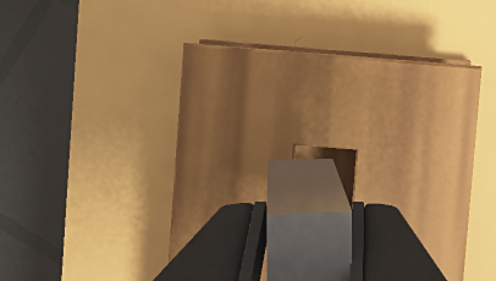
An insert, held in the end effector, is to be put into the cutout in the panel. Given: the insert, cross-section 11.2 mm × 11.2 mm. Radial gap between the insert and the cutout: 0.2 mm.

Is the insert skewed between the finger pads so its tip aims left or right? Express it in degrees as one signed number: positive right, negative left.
-8
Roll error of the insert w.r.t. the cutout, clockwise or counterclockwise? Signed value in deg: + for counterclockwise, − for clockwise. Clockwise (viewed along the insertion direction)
4
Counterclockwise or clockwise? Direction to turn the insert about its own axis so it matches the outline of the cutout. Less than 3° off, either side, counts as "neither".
clockwise
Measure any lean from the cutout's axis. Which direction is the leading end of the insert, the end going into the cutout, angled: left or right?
left
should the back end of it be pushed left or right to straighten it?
left
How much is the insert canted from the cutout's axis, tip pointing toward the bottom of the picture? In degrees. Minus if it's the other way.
-1
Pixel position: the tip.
[300, 191]
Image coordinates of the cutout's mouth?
[323, 178]
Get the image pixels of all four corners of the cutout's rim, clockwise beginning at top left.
[294, 145], [356, 149], [351, 211], [289, 206]
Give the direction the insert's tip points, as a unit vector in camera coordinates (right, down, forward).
[-0.15, -0.06, 0.99]
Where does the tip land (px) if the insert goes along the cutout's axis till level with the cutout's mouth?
[304, 178]
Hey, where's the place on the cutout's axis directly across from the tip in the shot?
[320, 191]
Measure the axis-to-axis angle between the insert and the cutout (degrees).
7°
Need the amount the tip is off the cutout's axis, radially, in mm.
3.5 mm
